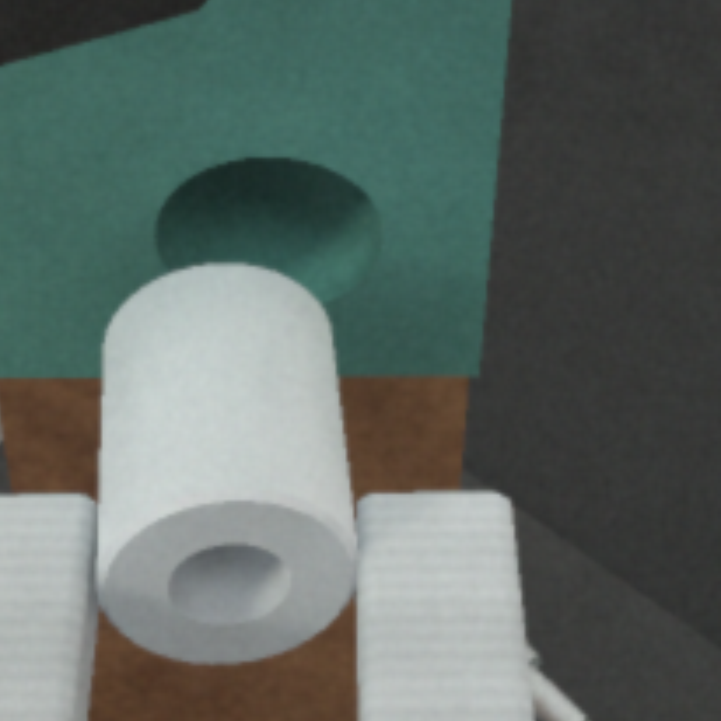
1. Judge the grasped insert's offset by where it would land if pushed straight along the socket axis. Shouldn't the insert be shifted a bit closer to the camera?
Yes

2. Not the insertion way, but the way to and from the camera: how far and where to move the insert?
5.3 mm closer to the camera

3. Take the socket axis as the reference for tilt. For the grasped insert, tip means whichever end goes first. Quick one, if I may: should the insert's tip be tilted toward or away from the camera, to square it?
Toward

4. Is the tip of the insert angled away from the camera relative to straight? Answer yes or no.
yes

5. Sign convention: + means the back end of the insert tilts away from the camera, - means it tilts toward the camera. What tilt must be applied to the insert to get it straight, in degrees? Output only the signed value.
+5.6

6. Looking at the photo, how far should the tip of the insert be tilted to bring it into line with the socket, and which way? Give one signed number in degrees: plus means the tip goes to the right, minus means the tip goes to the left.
4.5°

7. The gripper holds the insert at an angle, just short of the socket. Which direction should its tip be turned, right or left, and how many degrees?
Right, 4.5 degrees

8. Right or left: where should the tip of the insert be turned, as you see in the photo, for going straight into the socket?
right

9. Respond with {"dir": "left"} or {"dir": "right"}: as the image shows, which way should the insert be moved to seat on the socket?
{"dir": "right"}
